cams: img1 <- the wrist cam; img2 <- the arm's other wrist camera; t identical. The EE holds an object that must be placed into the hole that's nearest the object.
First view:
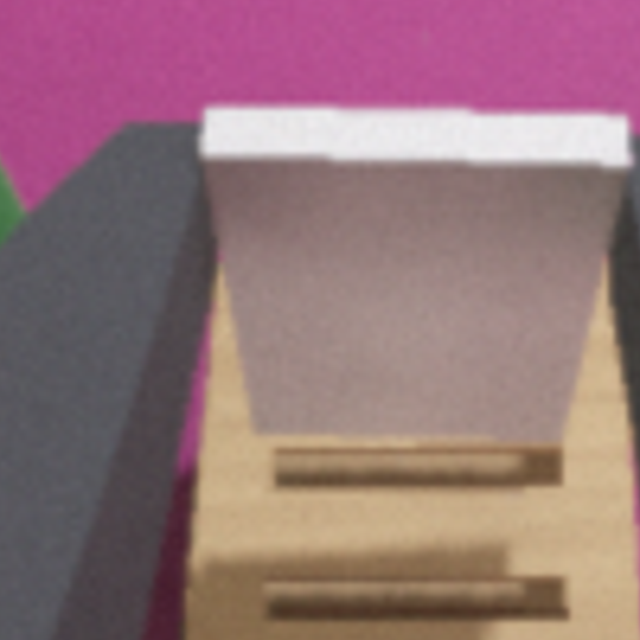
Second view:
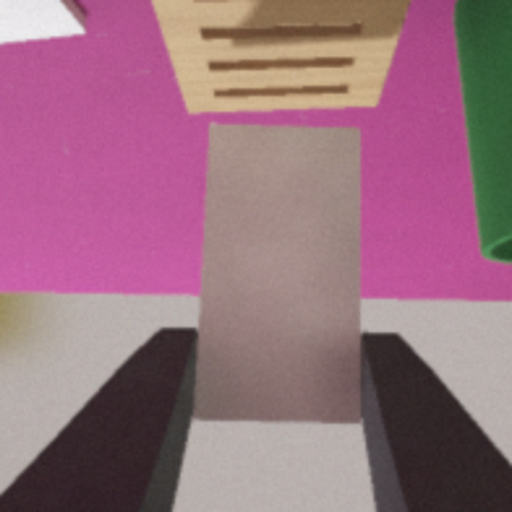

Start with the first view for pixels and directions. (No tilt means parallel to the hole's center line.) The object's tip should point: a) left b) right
b
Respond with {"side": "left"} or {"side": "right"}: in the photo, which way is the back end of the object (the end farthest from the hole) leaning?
{"side": "right"}
